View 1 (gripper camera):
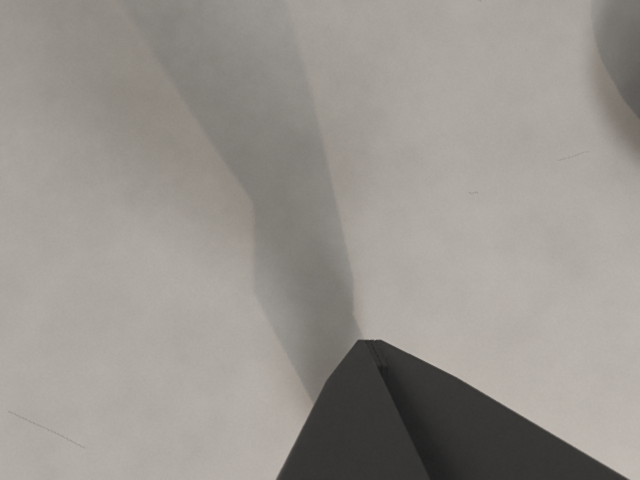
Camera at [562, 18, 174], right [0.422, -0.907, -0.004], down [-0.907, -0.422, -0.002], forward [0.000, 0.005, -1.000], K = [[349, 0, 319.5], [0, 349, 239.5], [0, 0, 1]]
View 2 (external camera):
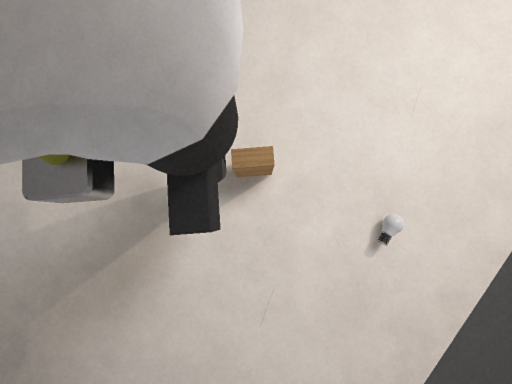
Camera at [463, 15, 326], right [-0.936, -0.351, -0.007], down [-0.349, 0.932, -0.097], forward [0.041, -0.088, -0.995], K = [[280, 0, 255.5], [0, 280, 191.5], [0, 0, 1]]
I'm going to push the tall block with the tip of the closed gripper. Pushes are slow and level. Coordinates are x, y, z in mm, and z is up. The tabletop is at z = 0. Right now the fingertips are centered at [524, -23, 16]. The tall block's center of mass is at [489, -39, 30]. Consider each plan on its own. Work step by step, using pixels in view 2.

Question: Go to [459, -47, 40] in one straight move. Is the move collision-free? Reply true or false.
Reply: Path of the gripper's tip: [219, 168] to [282, 164]
Height above the table: 16 mm to 40 mm
After 7 mm, a finger hits the tall block at [231, 149].
Answer: false

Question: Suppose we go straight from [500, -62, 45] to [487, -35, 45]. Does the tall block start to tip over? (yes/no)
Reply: Center of mass: [253, 163]
Path: [251, 136] to [253, 164]
The push is 45 mm up, and the edge of the base is 9 mm past the center of mass.
Tipping takes table friction over about 0.2, and most tables have more.
Answer: yes
